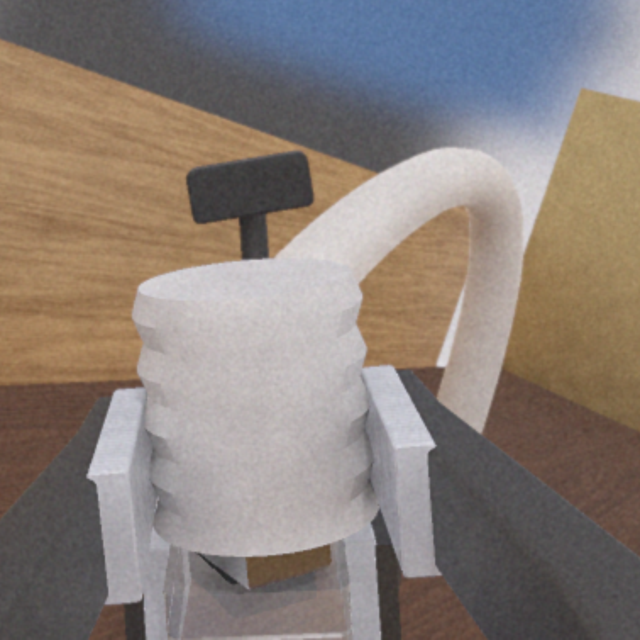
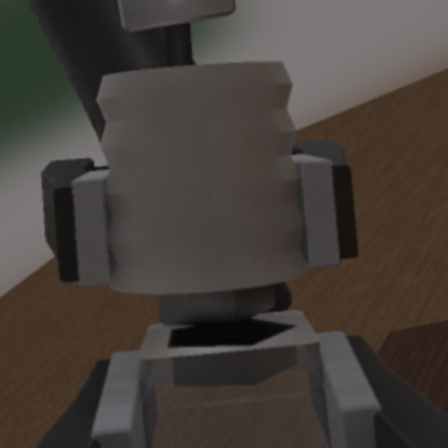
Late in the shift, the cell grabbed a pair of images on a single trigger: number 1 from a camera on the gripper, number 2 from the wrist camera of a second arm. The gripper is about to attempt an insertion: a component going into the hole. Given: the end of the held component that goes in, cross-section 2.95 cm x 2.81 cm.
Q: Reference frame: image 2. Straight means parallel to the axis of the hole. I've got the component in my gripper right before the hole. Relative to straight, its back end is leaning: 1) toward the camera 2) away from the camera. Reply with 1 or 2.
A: 1

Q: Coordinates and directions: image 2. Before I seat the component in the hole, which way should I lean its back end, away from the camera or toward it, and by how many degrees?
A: Away from the camera, by 2 degrees.

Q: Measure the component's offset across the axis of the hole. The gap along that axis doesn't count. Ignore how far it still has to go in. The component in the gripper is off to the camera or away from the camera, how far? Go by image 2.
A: Away from the camera, 9 mm.

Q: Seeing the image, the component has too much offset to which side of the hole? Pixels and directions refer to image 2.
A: The left
